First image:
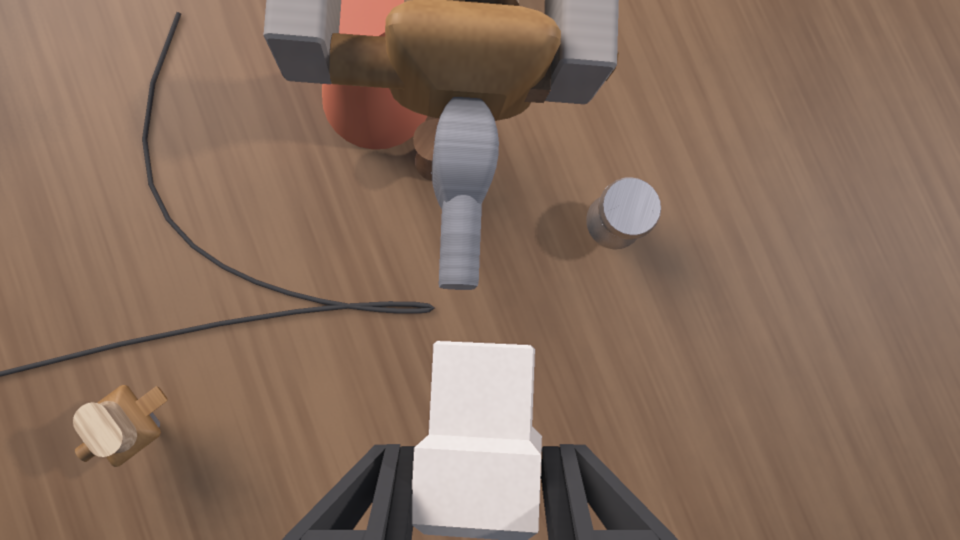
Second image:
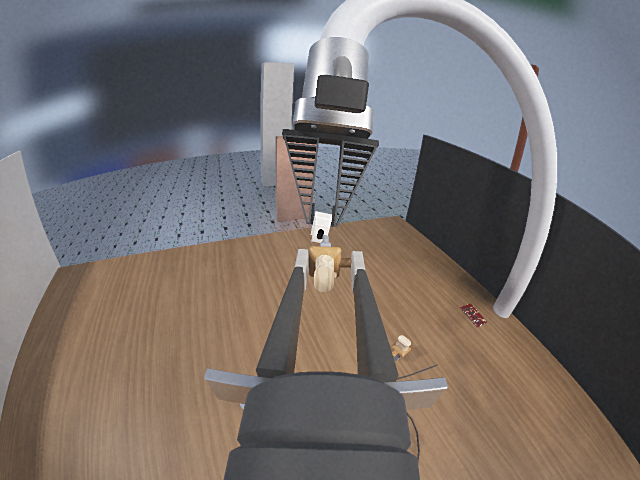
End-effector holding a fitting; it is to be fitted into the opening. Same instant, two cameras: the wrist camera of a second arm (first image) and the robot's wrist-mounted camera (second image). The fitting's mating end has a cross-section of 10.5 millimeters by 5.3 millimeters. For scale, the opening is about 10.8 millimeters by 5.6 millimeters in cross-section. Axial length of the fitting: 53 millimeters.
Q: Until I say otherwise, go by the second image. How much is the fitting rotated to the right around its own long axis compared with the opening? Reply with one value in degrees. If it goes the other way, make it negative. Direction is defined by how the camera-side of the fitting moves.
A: -10
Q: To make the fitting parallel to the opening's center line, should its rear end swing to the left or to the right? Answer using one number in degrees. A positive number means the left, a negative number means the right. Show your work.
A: Leading end at (325, 239)
50 mm back along its center line: (324, 277)
If it were straight, that would be at (323, 277)
The difference has a component of 0.5 px to the right
At about 1.46 px/mm, that's 0.5 / 1.46 = 0.3 mm
Its rear end leans asin(0.3 / 50) = 0° that way
Answer: 0
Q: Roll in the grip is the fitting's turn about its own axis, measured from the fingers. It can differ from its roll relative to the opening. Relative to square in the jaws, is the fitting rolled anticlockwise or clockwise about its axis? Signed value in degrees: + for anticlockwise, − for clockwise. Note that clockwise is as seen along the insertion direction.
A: 0
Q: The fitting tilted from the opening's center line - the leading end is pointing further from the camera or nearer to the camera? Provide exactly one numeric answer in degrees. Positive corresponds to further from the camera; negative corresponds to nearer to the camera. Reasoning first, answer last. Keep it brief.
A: If it were straight, the fitting would be seen about 31° from end-on
It's seen about 31° from end-on
Its rear end leans 31 - 31 = 0°
Answer: 0
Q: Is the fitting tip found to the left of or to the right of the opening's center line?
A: right
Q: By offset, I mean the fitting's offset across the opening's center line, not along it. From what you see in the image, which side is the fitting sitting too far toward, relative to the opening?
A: The right
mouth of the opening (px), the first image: (488, 343)
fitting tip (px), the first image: (458, 287)
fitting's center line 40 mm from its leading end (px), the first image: (469, 15)
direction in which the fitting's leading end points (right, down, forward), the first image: [-0.04, 0.99, -0.11]
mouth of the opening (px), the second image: (320, 234)
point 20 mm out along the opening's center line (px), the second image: (319, 246)
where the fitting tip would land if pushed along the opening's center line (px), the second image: (325, 235)
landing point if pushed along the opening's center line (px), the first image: (455, 342)
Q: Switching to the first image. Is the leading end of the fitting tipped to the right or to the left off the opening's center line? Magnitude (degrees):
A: 0 degrees
